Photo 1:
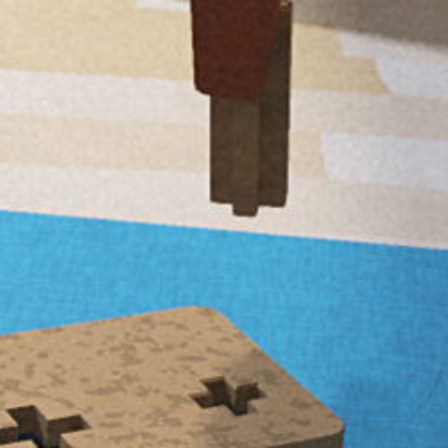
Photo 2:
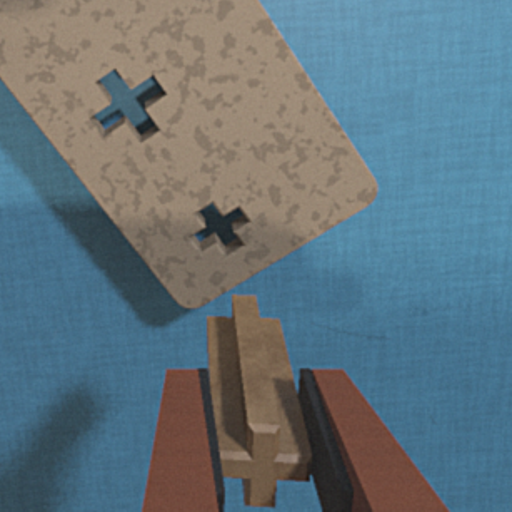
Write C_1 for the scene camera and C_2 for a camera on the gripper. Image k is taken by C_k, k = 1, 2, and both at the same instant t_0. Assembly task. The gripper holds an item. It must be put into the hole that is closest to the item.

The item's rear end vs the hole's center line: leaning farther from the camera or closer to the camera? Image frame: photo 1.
closer

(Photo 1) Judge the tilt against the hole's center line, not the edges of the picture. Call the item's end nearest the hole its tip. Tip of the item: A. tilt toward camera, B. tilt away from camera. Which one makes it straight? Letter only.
A

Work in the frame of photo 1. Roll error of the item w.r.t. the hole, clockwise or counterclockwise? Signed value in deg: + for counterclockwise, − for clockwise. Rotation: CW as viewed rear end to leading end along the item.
-35

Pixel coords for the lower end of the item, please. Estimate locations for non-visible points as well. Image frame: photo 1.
(248, 202)

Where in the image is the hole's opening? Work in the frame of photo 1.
(230, 395)

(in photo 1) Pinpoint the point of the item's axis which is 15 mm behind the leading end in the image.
(250, 128)

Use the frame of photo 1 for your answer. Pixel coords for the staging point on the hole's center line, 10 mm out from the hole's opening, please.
(235, 350)

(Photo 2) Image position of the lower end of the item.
(242, 325)

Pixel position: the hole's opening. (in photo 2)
(220, 230)

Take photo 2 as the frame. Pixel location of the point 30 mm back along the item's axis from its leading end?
(256, 426)

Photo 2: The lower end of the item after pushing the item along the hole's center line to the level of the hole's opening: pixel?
(219, 230)

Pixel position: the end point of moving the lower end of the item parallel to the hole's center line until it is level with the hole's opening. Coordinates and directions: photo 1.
(231, 395)
